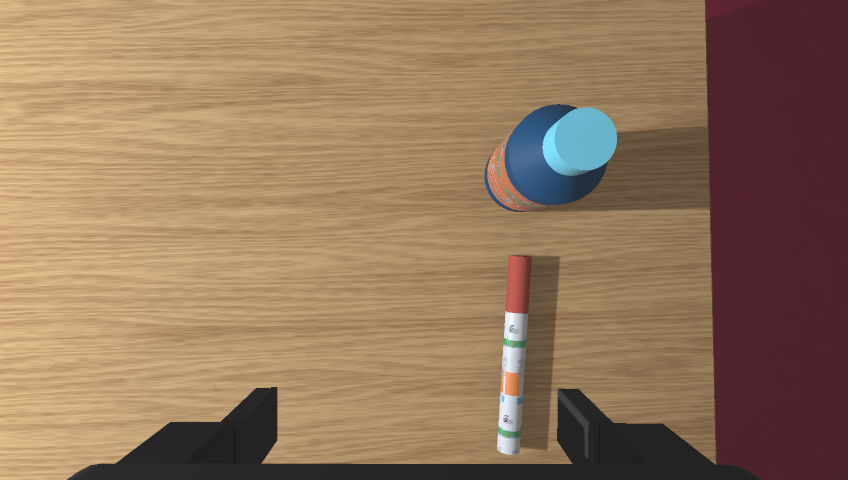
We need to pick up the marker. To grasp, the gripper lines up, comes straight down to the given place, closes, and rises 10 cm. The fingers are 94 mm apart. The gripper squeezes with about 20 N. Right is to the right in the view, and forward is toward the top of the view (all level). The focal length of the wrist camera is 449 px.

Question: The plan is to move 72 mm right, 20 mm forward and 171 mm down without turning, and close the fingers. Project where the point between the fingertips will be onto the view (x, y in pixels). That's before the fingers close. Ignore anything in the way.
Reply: [518, 290]

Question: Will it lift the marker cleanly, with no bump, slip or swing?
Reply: Yes.

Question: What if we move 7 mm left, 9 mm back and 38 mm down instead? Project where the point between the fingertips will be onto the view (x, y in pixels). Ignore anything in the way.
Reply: [401, 398]

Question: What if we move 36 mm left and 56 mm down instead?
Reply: [339, 365]

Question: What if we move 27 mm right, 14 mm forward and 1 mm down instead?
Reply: [496, 370]

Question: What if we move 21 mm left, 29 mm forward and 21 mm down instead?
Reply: [363, 316]

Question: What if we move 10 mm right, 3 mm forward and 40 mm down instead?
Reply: [441, 368]

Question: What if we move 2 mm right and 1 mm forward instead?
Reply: [424, 410]

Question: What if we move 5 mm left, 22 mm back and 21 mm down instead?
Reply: [404, 449]
